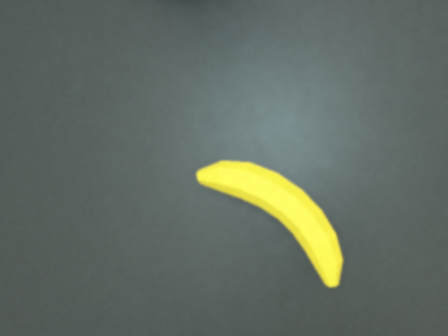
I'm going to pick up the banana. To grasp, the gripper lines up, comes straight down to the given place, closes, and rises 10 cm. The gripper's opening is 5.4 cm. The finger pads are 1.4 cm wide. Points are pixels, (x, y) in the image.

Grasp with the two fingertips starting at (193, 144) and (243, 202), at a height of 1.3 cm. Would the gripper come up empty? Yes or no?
Yes
